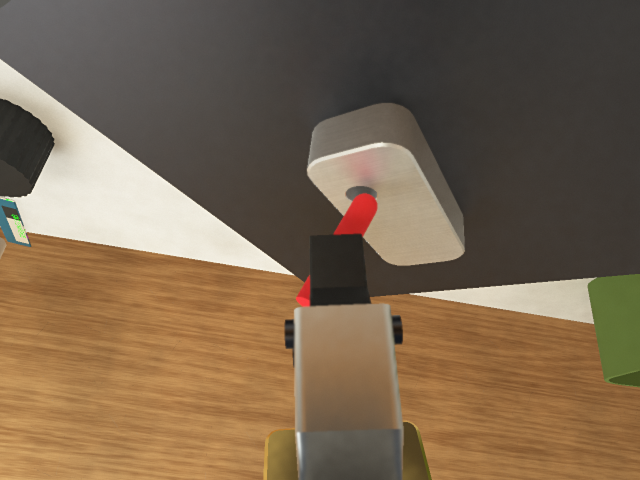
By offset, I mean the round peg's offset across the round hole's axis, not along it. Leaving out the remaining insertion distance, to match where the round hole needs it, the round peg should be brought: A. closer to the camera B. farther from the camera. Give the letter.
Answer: B

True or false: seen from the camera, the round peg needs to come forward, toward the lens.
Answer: False

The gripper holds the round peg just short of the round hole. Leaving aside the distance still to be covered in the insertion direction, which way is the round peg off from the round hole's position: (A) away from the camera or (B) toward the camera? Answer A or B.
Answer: B

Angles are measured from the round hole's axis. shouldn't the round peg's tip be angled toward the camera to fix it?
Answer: yes

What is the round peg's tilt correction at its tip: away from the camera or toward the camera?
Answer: The tip needs 2° toward the camera.

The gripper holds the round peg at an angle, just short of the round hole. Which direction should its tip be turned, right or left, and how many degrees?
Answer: Left, 21 degrees

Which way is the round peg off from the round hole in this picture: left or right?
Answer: right

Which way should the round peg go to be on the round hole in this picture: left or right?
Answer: left
